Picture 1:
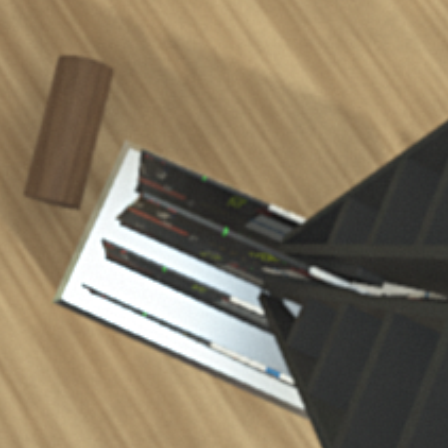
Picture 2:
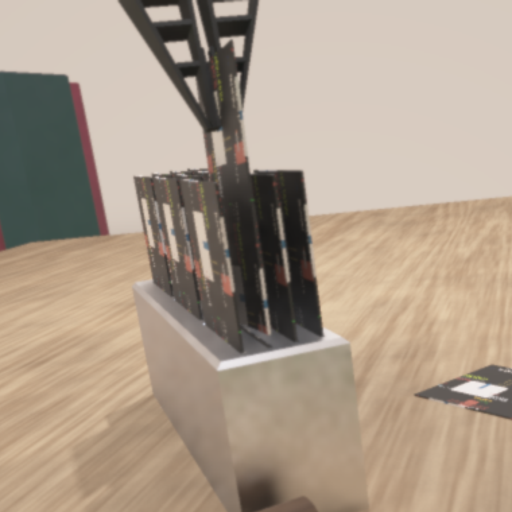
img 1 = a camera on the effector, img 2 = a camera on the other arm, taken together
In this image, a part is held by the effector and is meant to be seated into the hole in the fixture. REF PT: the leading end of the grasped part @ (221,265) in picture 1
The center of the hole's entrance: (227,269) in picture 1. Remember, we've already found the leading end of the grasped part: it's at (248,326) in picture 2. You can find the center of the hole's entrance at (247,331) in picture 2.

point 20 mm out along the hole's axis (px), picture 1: (237,265)
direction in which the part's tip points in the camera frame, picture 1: [0.00, 0.09, 1.00]
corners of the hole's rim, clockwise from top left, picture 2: (227,319), (231,318), (271,346), (267,347)
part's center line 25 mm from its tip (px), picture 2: (238,252)
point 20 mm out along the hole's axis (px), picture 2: (239,274)
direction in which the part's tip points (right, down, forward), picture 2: [0.11, 0.97, 0.23]
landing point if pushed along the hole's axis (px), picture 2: (249,332)
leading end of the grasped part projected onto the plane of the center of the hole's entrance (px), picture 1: (220,266)

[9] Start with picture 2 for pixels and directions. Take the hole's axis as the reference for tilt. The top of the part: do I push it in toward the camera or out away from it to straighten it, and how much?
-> In toward the camera, 5 degrees

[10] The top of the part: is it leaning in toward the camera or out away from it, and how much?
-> Out away from the camera, 5 degrees

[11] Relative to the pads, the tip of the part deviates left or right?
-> left

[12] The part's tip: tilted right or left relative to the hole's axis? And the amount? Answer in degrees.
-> 1° left

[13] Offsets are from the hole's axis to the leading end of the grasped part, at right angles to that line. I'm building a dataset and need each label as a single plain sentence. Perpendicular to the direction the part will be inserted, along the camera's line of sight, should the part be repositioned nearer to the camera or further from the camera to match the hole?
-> It should be repositioned further from the camera.

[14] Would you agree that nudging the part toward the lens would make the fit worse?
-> Yes

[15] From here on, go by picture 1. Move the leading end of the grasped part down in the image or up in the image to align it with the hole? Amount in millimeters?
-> 0.8 mm down

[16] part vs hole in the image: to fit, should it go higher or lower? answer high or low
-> low
